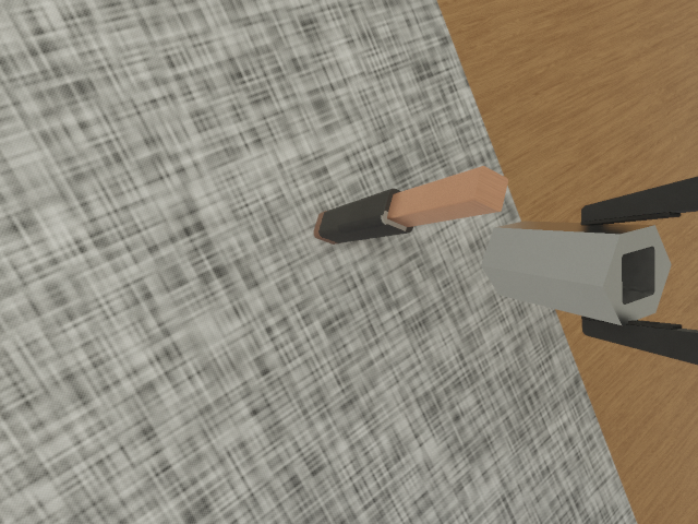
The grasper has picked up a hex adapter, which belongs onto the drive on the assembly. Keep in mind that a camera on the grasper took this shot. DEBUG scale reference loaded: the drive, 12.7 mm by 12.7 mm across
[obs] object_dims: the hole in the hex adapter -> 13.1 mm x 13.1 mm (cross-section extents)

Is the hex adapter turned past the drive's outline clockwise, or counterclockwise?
counterclockwise

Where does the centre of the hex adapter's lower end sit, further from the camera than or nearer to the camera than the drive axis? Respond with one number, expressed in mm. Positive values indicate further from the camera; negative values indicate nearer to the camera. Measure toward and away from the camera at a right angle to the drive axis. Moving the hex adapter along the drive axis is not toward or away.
3.2

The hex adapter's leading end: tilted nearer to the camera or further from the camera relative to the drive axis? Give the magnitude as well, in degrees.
further, 1.3°

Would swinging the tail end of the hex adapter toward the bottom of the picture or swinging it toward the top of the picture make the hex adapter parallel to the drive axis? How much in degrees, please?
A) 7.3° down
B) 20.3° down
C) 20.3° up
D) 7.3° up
D

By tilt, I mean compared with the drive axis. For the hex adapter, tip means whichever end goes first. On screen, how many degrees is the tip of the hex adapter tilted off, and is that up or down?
7.3°, up
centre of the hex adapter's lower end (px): [510, 257]
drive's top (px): [491, 188]
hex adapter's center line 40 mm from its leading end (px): [624, 273]
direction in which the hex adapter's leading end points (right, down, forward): [-0.41, -0.11, 0.91]
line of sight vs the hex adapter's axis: 45.3°
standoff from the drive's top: 1.8 mm
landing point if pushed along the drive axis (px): [507, 258]
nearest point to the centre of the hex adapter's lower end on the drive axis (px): [495, 188]
